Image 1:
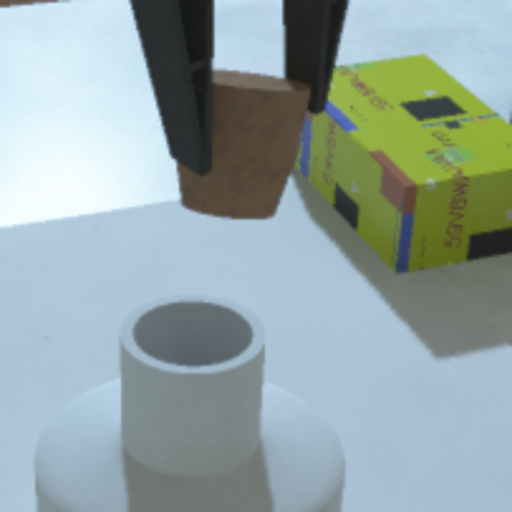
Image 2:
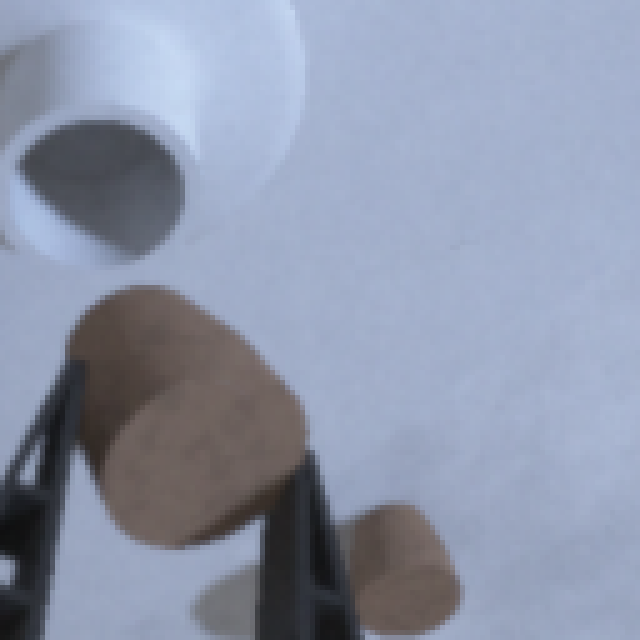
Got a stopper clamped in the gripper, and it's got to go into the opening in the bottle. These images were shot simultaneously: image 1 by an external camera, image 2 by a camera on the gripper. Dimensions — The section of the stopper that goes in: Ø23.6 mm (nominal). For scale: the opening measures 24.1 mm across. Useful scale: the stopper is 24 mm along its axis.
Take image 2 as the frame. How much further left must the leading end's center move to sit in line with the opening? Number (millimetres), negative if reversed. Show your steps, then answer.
Leading end at [132, 346], opening at [97, 195]
Gap along the axis ≈ 27.1 mm
Pushed straight in, it lands at [124, 226]
Its miss has a component of 25.4 px right
Scale that way ≈ 7.25 px/mm
Offset = 25.4 / 7.25 = 3.5 mm
Answer: 3.5
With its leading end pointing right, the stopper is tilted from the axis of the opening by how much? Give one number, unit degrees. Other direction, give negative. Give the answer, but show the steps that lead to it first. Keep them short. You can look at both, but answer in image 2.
Leading end at [132, 346]
20 mm back along its center line: [193, 441]
If it were straight, that would be at [141, 454]
The difference has a component of 53.3 px right
At about 8.84 px/mm, that's 53.3 / 8.84 = 6.0 mm
Its tail end leans asin(6.0 / 20) = 17° that way, so its leading end points left
Answer: -17
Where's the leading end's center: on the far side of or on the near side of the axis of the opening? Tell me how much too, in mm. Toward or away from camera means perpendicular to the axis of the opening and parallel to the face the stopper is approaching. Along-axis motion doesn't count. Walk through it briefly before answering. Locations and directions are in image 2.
Image 2: leading end at [132, 346], opening at [97, 195]
Image 1: leading end at [228, 208], opening at [192, 332]
Let g be the gap along the axis, d the offset away from image 2's camera, and s the offset to the right in image 2
s ≈ 3.5 mm
In image 2 it looks 18.8 mm out along the axis: 0.53 g + 0.85 d - 0.01 s = 18.8
In image 1 it looks 23.5 mm out along the axis: 0.84 g - 0.21 d + 0.5 s = 23.5
Solving: g = 27.2 mm, d = 5.2 mm
Answer: Far side, 5.2 mm
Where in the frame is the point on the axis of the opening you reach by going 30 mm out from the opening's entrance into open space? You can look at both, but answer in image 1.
[195, 197]
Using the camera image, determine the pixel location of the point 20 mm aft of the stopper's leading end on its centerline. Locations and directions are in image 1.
[240, 101]
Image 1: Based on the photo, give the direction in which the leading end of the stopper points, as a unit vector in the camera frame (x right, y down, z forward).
[-0.11, 0.93, 0.36]
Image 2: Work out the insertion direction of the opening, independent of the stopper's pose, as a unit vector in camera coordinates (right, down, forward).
[-0.14, -0.49, 0.86]
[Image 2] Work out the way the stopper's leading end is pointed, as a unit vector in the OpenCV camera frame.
[-0.43, -0.42, 0.80]
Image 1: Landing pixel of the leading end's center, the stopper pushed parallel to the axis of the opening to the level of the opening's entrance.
[223, 330]
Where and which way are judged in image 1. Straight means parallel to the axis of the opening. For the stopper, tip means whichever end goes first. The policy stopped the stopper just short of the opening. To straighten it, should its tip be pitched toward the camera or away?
Its tip should be pitched away from the camera.
